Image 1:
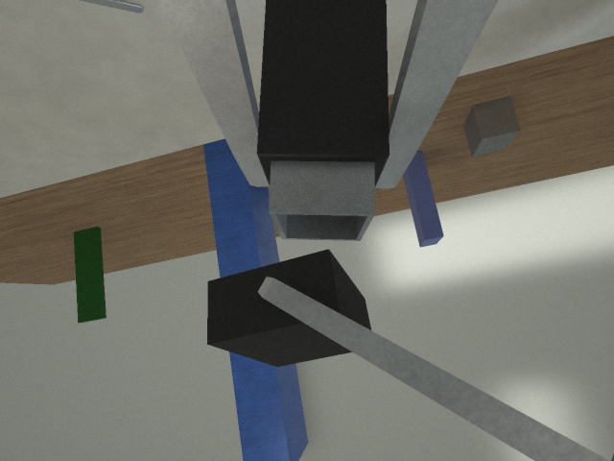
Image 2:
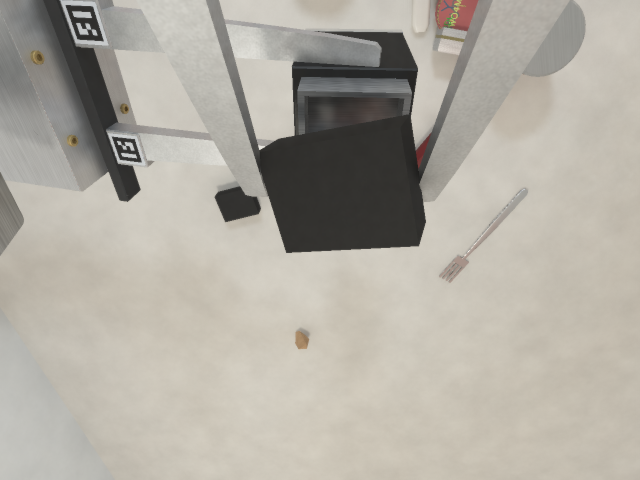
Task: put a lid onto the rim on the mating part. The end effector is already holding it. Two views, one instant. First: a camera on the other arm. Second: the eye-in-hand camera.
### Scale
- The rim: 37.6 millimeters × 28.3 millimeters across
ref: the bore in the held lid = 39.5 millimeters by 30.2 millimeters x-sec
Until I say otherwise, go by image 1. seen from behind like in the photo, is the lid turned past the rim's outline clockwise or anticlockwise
anticlockwise
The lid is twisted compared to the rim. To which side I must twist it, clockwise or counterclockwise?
Clockwise
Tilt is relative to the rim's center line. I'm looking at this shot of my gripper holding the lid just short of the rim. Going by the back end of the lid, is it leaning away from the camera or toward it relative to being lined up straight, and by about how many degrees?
Toward the camera, 17.1°
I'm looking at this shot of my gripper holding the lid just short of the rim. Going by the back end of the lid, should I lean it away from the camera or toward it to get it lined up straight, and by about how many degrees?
Away from the camera, 17.1°
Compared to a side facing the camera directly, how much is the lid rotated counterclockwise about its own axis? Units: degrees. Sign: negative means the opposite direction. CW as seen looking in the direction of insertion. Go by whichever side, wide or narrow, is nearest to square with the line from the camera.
18.5
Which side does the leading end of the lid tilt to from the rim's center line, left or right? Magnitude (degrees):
8.6 degrees left
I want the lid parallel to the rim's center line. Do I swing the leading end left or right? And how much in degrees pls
8.6 degrees right
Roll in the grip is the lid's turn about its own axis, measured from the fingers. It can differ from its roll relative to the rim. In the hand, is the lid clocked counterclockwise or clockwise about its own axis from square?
Counterclockwise
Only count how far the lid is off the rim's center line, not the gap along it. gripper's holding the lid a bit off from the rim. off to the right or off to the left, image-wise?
to the left
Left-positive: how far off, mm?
7.3 mm
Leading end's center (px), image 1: [295, 290]
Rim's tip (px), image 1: [321, 228]
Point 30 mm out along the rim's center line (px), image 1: [319, 327]
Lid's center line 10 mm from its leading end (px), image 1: [299, 322]
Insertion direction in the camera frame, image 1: [0.03, -0.98, 0.21]
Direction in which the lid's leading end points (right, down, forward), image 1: [-0.12, -0.86, 0.49]
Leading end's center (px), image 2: [351, 179]
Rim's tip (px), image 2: [352, 132]
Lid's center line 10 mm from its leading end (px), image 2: [342, 190]
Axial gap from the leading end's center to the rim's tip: 19.3 mm
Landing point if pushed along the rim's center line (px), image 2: [351, 151]
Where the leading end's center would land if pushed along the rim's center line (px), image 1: [297, 228]
